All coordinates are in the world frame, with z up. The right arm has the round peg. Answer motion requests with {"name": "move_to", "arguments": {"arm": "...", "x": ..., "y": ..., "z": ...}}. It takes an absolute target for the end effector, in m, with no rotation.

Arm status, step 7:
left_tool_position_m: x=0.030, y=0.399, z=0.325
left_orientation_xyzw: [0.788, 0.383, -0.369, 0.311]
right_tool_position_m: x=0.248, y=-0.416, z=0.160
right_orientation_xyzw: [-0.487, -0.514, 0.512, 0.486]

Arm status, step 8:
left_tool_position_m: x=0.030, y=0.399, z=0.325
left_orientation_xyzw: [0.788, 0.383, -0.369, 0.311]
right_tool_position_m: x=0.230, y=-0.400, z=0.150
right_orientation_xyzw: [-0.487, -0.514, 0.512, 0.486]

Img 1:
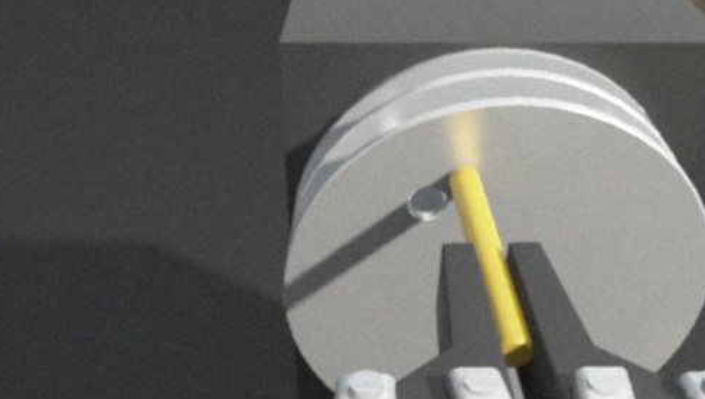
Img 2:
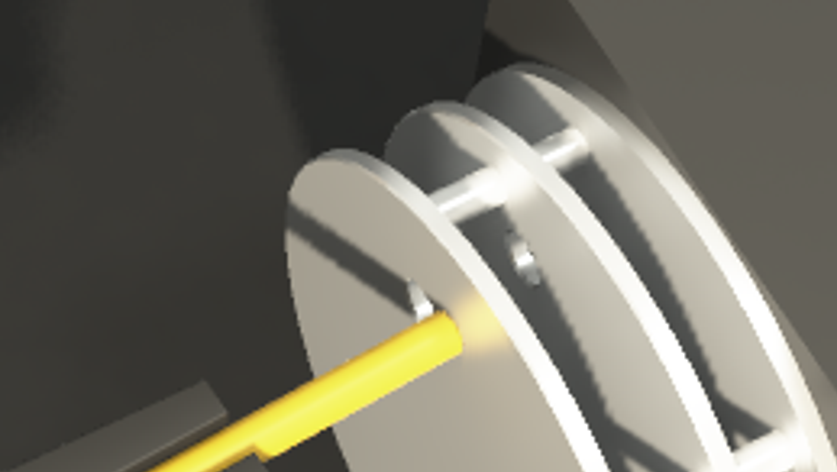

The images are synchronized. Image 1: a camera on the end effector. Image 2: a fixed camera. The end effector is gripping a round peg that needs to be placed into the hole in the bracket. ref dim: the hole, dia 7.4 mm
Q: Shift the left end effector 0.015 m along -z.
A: {"name": "move_to", "arguments": {"arm": "left", "x": 0.030, "y": 0.399, "z": 0.310}}
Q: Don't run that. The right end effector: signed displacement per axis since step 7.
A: x=-0.018, y=0.016, z=-0.010
